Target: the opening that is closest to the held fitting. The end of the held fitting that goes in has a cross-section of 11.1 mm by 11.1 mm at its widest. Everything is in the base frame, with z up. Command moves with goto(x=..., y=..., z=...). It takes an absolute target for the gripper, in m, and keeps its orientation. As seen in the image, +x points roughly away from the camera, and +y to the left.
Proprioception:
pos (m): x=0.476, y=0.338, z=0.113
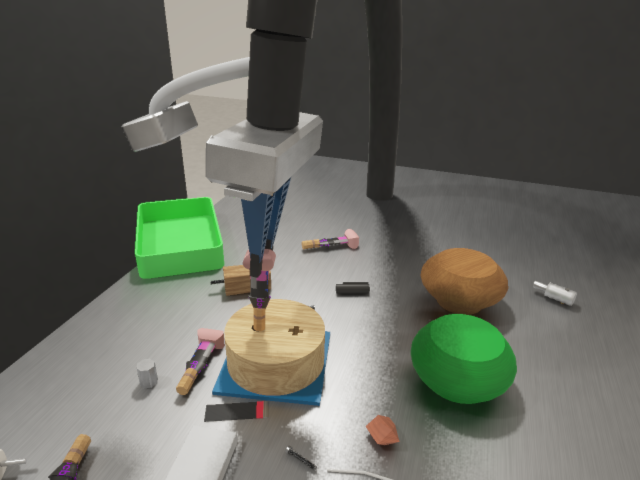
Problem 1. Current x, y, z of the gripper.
x=0.476, y=0.338, z=0.113
